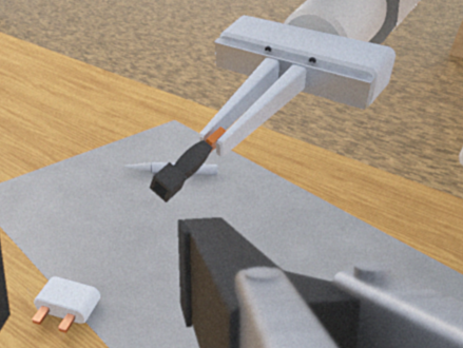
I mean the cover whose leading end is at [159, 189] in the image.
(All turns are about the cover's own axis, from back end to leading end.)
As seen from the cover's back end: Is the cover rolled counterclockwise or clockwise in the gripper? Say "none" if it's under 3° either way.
Counterclockwise
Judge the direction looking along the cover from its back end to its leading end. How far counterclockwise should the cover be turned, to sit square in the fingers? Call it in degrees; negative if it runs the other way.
-24
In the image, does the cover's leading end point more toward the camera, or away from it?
Toward
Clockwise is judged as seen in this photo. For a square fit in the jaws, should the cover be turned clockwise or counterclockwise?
Counterclockwise
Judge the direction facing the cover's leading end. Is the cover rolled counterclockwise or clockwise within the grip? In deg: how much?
24° clockwise
